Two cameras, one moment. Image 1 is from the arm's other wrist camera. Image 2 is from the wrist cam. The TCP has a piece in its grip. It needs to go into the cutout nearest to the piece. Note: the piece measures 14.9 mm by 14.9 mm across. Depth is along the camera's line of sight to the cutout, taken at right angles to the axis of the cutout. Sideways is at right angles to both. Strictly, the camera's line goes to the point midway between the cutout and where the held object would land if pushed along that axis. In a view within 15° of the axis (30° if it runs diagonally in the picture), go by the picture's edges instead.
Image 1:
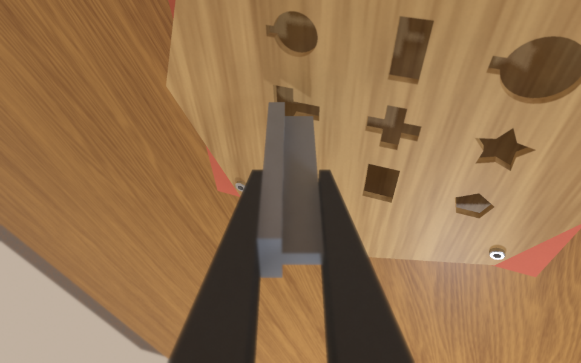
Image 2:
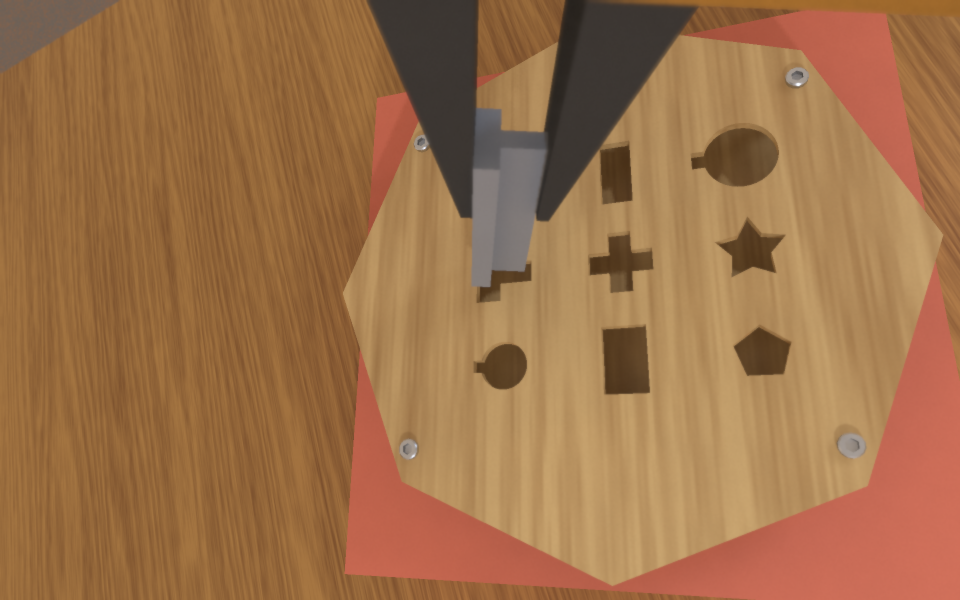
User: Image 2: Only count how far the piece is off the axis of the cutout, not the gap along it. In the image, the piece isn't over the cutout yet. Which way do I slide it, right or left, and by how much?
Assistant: Left, 0.7 mm
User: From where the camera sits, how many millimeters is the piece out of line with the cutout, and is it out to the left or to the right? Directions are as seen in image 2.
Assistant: 0.7 mm, to the right
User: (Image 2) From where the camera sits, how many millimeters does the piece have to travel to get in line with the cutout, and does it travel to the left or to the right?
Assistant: 0.7 mm, to the left
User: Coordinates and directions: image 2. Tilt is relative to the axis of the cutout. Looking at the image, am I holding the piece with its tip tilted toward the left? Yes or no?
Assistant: Yes
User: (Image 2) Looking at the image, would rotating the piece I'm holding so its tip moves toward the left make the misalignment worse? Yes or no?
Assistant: Yes
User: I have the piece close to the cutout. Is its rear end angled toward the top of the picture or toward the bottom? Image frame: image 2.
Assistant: Top
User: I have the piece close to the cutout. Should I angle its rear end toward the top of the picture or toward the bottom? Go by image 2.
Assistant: Bottom
